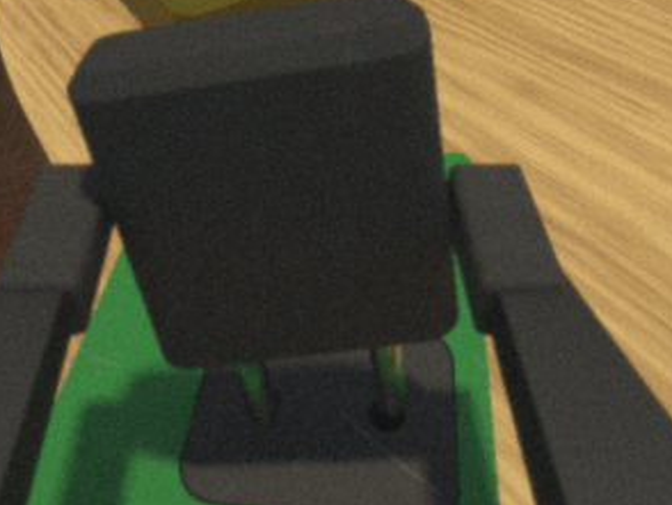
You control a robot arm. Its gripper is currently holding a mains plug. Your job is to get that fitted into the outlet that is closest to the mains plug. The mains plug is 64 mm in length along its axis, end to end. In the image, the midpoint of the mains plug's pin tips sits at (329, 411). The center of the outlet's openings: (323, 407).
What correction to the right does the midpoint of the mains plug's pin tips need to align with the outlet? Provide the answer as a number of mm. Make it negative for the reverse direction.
-0.9

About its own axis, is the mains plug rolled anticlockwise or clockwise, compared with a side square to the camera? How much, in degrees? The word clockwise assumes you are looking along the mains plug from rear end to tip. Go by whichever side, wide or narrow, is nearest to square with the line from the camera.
9° clockwise

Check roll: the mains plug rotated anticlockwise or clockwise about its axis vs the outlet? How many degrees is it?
9° anticlockwise

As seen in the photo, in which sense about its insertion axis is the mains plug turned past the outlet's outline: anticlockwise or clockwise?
anticlockwise

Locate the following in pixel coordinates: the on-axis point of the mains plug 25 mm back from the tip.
(301, 288)

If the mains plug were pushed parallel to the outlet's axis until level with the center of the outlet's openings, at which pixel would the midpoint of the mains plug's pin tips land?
(330, 424)

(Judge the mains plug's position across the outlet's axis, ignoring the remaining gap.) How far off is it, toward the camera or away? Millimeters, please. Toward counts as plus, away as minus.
+2.7 mm

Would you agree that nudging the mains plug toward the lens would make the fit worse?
Yes

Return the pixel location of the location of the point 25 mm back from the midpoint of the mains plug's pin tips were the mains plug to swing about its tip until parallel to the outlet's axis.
(325, 298)

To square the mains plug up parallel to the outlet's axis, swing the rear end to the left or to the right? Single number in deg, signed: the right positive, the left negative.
7

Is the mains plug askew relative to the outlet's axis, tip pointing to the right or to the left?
Right

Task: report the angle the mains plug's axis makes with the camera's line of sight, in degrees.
37

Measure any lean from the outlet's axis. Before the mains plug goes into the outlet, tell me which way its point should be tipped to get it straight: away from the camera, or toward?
Away
